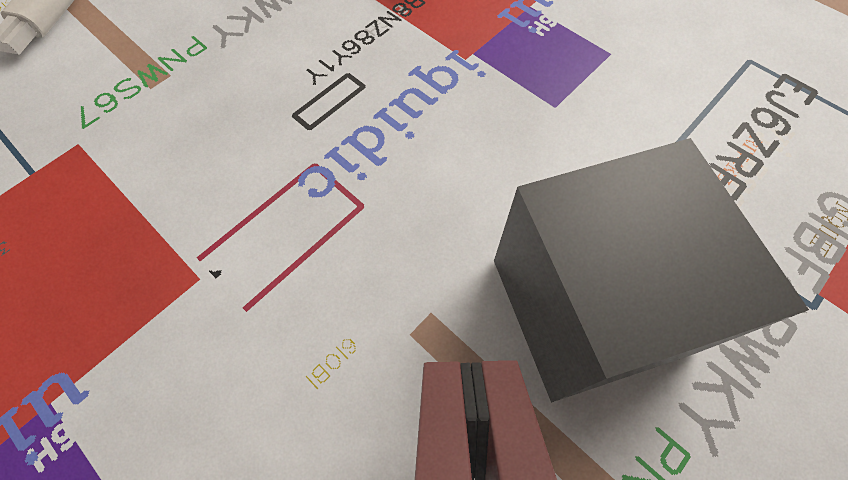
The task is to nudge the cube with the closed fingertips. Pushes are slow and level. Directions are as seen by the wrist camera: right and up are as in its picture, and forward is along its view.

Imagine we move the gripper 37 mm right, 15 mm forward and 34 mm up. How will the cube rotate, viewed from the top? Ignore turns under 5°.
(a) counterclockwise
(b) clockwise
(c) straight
b
